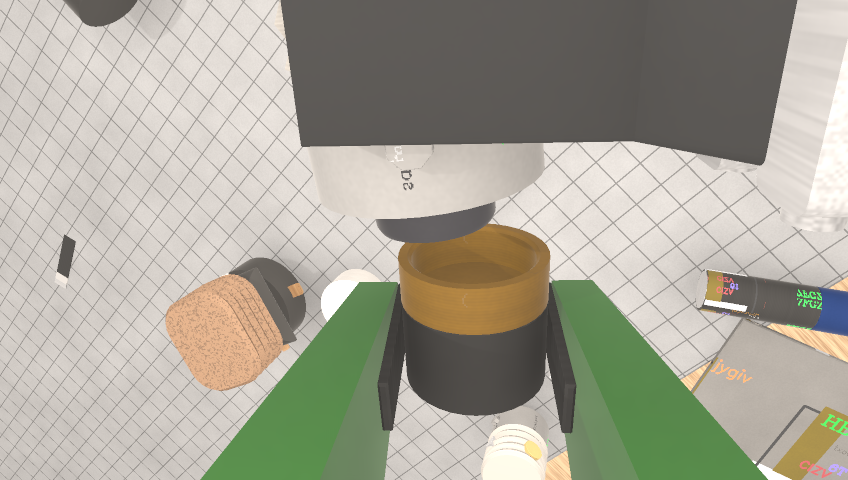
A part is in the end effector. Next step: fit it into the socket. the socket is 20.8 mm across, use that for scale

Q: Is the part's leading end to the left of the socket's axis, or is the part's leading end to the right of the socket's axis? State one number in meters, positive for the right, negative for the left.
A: -0.0057
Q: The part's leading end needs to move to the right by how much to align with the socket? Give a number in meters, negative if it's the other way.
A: 0.0057
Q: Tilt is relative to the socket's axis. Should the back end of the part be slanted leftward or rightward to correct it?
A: It should be slanted rightward.
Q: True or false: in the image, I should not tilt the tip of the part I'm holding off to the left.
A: False
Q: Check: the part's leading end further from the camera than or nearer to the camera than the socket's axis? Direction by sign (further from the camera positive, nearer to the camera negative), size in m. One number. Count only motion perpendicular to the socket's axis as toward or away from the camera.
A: -0.0054
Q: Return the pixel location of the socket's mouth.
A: (473, 252)
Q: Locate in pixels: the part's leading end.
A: (436, 219)
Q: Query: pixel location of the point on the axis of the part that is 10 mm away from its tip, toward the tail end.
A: (427, 156)
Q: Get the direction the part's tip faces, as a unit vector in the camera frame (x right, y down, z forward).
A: [0.14, 0.91, 0.39]
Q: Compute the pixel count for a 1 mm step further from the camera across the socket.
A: 2.6
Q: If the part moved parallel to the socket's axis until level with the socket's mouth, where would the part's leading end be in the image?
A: (438, 267)
